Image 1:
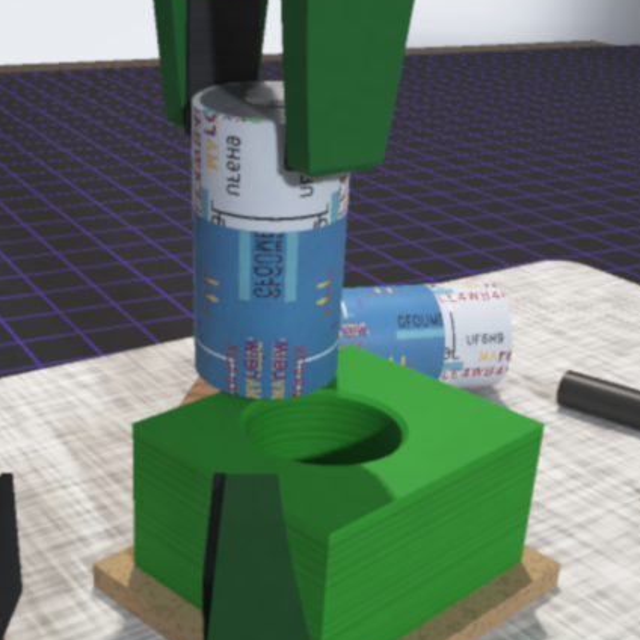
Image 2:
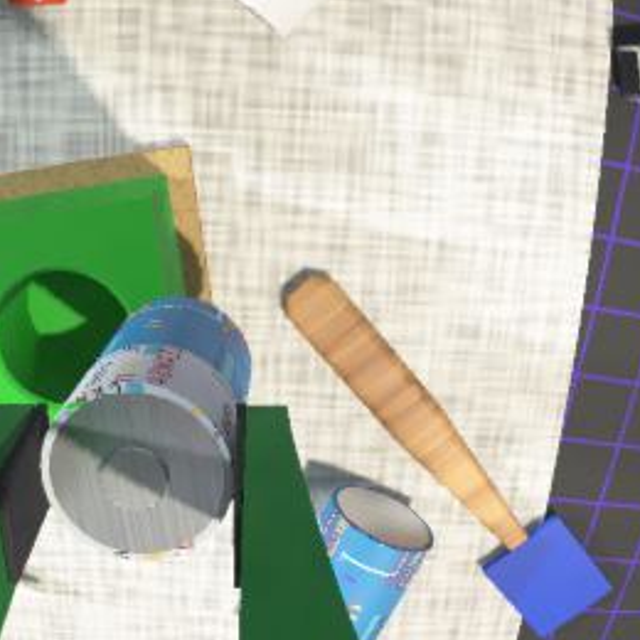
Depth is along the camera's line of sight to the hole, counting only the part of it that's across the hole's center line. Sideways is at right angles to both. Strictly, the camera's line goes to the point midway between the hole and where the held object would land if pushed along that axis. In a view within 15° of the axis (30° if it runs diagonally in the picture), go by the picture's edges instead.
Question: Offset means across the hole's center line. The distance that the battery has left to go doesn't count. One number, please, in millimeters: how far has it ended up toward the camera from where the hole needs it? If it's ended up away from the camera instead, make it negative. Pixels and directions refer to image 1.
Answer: -24.9 mm
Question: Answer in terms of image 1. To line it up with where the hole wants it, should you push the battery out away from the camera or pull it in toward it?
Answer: Pull in
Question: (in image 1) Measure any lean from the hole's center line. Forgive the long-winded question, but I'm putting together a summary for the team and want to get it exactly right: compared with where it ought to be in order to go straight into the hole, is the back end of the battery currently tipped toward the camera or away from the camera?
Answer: Toward
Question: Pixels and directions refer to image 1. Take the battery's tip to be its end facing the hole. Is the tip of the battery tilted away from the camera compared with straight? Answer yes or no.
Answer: yes
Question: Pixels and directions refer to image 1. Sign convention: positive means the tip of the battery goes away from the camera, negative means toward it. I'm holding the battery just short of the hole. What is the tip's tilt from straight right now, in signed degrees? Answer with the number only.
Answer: 4
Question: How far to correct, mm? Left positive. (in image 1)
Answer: -13.4 mm
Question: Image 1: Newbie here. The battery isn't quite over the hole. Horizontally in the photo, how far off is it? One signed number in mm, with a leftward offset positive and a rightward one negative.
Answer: +13.4 mm
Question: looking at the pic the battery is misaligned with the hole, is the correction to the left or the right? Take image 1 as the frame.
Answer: to the right
